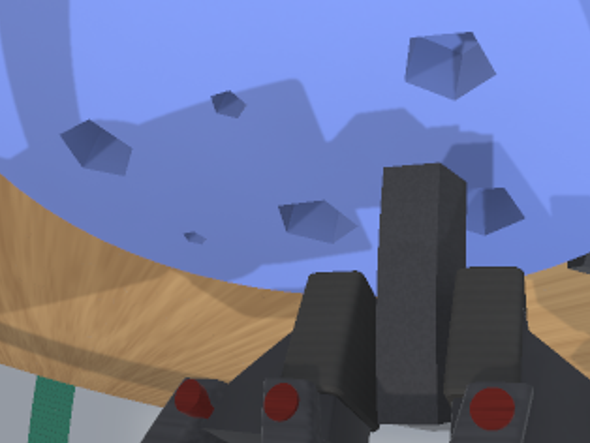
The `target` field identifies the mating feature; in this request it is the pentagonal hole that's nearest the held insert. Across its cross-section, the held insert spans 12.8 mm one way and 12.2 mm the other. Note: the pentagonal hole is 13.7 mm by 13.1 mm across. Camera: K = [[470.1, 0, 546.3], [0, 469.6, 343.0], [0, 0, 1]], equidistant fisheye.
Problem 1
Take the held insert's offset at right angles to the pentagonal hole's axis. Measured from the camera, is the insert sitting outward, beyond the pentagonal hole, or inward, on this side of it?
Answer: Outward
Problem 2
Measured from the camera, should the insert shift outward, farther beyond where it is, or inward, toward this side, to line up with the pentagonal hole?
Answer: Inward
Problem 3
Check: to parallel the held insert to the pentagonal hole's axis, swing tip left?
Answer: no
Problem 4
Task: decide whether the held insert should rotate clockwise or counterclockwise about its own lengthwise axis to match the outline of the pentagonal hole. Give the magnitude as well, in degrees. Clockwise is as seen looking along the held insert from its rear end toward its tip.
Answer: 0 degrees
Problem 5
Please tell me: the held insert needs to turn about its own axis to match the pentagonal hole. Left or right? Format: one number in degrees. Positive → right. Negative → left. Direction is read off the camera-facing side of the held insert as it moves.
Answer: 0
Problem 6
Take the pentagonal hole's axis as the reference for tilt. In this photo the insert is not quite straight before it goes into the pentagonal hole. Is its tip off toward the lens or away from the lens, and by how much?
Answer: Toward the lens, 14°
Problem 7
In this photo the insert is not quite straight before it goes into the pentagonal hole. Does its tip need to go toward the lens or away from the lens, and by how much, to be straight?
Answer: Away from the lens, 14°
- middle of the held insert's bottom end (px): [421, 179]
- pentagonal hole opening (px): [447, 66]
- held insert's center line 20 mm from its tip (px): [417, 317]
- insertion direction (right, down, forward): [-0.01, -0.95, 0.30]
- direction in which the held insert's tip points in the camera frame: [-0.02, -1.00, 0.05]
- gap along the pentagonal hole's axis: 13 mm
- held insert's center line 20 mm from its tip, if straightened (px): [404, 308]
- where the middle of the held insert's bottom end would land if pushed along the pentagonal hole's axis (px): [432, 114]
